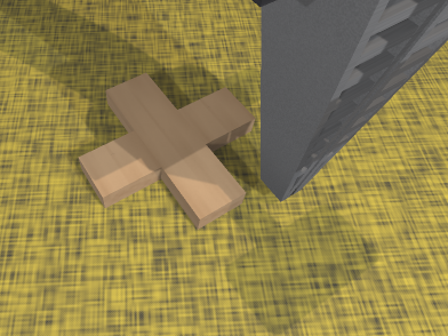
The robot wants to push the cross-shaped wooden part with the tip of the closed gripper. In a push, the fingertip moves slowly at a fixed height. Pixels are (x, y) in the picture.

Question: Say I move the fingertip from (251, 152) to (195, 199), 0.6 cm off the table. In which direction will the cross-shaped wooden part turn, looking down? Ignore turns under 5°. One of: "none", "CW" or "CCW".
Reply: CW
